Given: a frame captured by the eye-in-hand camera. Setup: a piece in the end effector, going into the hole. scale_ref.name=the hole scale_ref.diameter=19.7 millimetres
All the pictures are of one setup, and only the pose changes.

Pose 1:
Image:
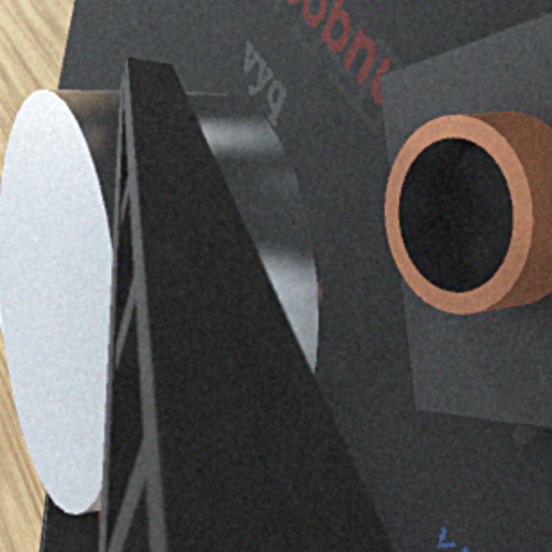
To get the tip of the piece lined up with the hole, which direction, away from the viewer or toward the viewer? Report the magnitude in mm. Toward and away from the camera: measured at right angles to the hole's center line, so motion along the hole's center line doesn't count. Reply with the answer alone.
4.4 mm toward
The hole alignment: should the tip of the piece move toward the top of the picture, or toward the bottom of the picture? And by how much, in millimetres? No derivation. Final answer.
5.8 mm up

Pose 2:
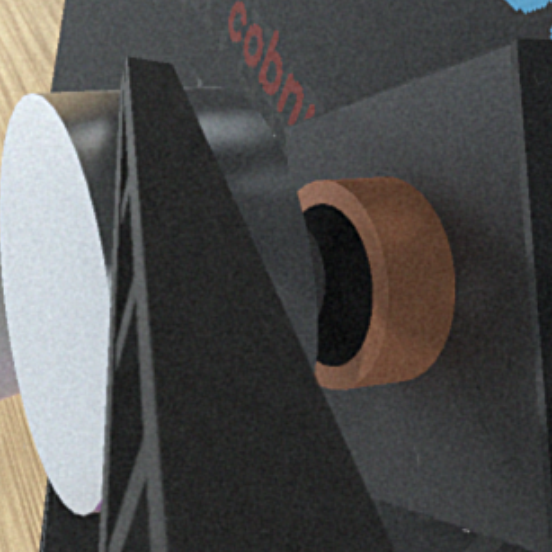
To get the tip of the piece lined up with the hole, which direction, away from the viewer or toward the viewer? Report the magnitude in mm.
1.9 mm toward
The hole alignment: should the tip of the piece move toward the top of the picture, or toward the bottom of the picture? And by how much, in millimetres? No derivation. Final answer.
1.7 mm down

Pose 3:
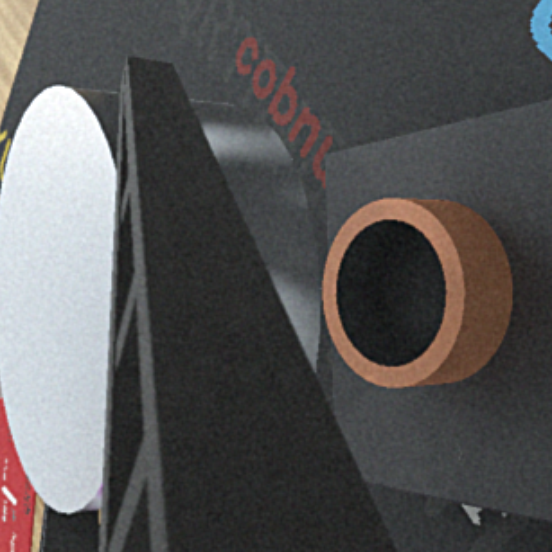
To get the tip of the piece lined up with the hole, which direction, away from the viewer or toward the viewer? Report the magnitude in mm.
0.0 mm
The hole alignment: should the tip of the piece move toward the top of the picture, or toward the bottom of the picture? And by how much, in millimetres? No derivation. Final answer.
0.1 mm down

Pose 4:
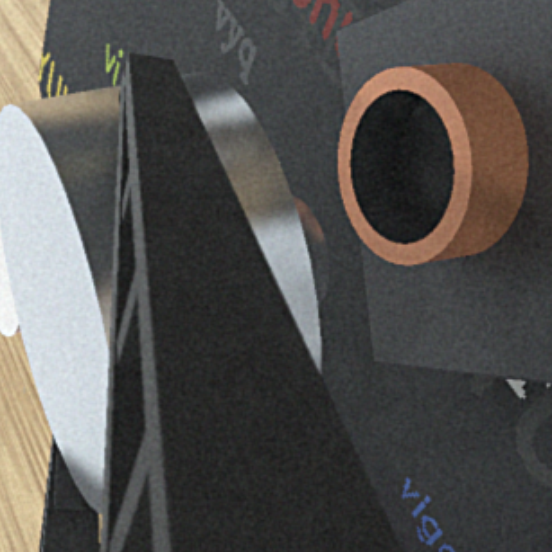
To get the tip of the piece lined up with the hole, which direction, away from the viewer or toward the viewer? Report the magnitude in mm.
2.2 mm away
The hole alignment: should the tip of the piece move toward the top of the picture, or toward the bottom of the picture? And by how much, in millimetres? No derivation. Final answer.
8.6 mm up

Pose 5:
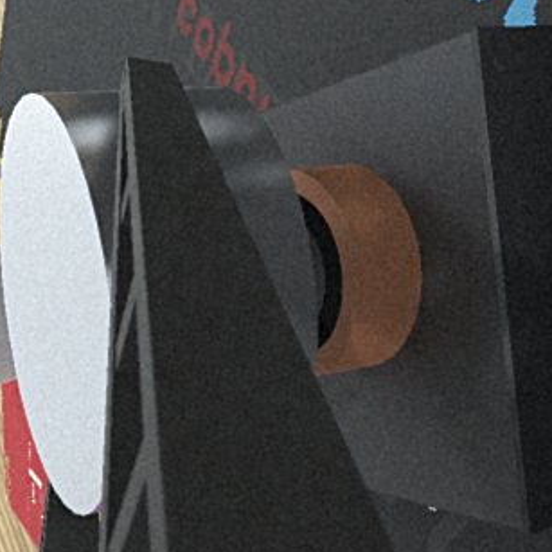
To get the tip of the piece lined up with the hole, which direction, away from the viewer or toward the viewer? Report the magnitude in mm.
0.0 mm
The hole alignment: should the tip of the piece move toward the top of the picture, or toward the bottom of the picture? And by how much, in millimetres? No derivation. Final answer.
0.0 mm

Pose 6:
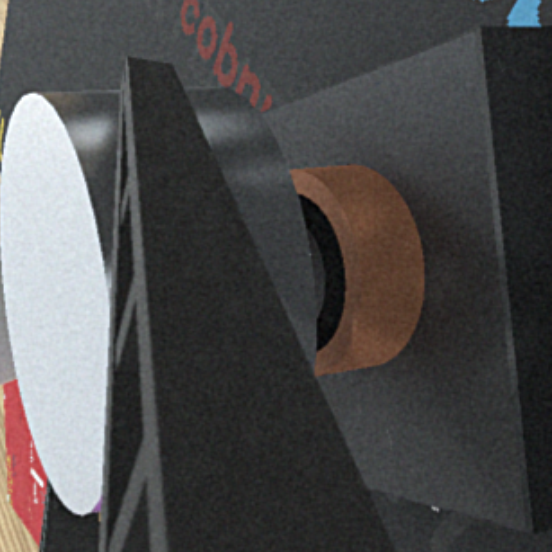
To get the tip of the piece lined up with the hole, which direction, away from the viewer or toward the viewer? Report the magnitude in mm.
0.0 mm
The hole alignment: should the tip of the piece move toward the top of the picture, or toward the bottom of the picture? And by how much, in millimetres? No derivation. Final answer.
0.0 mm
